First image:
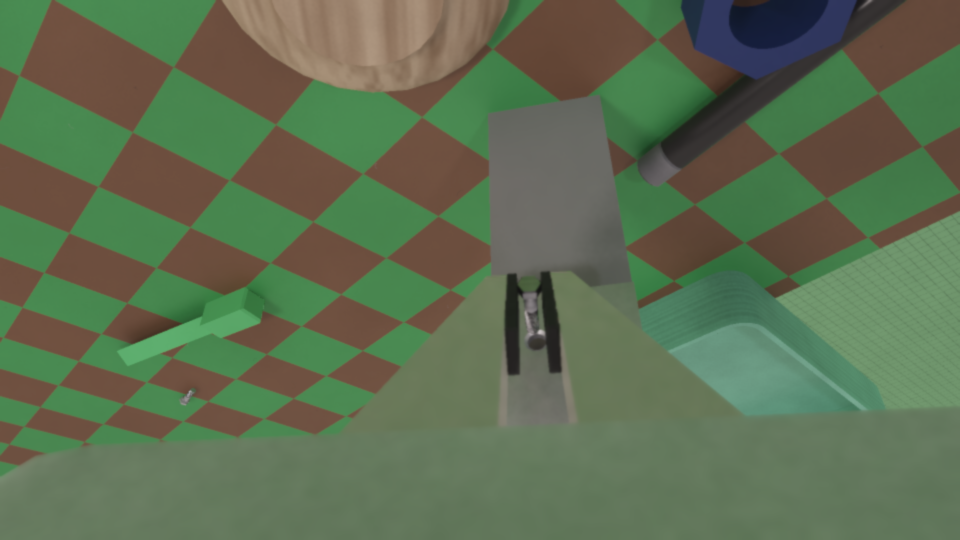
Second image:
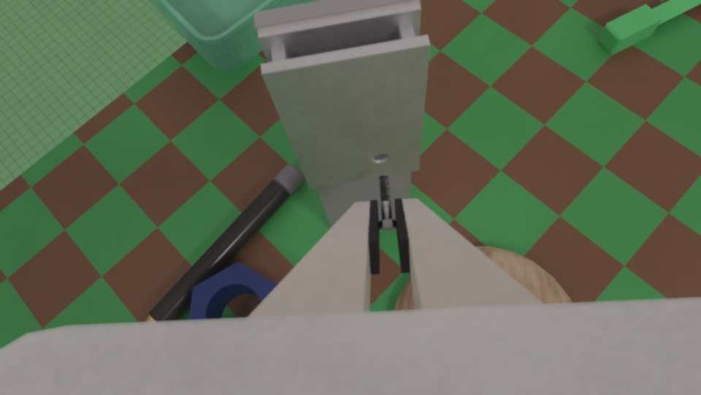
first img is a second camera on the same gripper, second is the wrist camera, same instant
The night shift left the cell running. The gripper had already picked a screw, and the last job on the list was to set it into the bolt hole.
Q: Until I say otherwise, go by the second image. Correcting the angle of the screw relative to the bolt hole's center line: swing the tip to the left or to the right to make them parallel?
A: Left
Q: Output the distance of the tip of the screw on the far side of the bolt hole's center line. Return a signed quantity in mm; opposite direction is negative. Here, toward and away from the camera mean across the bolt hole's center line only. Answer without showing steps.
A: -1
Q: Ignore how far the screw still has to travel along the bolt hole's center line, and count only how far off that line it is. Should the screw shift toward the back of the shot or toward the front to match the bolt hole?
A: Toward the back
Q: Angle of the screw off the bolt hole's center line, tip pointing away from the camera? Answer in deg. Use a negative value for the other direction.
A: -3.5
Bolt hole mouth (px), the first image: (536, 340)
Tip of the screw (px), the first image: (532, 329)
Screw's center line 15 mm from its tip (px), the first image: (529, 286)
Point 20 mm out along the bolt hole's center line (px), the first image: (523, 290)
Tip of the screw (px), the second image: (383, 176)
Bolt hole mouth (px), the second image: (380, 158)
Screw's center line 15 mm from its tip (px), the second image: (387, 225)
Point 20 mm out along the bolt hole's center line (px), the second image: (392, 220)
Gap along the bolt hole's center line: 6 mm
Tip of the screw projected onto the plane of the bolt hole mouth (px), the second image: (380, 157)
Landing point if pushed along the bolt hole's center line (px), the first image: (536, 344)
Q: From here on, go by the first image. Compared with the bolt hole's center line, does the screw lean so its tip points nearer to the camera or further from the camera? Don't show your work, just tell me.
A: Nearer
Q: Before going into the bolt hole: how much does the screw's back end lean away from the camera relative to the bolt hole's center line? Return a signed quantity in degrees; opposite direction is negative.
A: 2.8
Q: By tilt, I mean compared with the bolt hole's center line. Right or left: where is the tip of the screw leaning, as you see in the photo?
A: left
